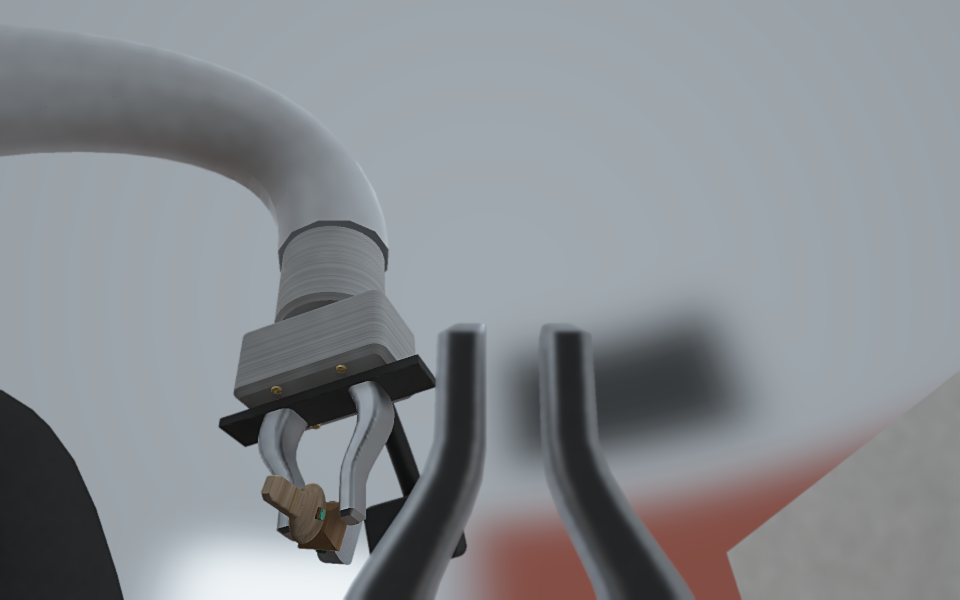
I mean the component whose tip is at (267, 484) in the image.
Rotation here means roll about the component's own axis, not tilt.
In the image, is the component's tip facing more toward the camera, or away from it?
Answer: Toward
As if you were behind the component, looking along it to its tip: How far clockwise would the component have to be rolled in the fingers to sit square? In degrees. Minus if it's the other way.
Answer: 17.2
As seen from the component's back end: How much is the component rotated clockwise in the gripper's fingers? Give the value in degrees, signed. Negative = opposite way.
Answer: -17.2
